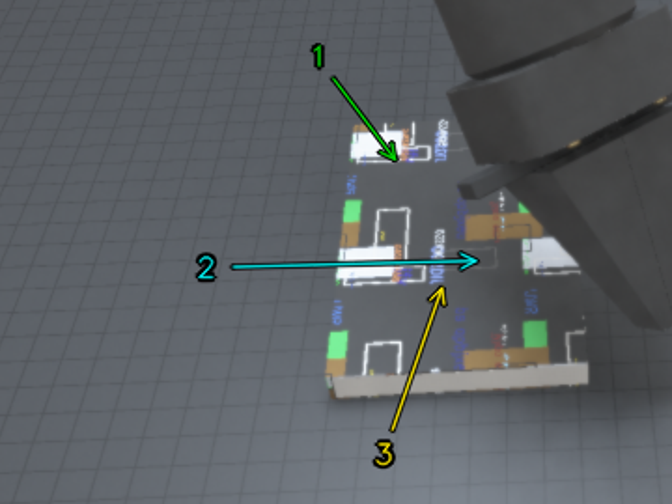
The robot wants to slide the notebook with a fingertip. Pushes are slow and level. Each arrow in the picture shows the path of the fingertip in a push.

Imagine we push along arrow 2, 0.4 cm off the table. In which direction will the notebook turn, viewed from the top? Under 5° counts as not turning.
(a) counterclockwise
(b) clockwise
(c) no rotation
a
